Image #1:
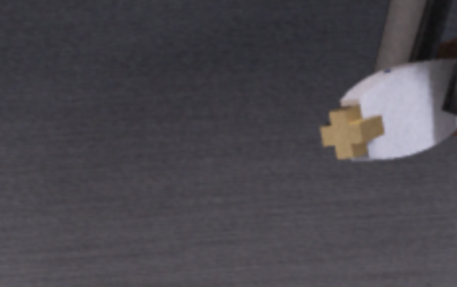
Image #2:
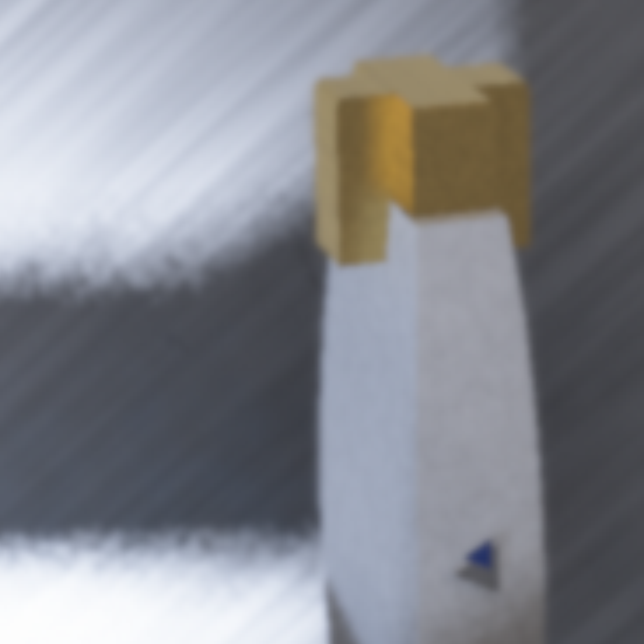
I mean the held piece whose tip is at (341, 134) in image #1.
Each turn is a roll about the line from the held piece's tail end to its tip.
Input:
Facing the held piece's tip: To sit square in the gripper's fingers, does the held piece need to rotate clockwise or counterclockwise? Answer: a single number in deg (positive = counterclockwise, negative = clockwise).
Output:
-20
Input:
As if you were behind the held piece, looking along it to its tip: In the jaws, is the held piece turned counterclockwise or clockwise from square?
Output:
Clockwise
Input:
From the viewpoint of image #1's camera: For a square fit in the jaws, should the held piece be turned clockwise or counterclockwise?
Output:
Clockwise
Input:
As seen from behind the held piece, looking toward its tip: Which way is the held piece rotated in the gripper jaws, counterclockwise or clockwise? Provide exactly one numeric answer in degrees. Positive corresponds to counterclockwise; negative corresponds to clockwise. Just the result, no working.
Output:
-20
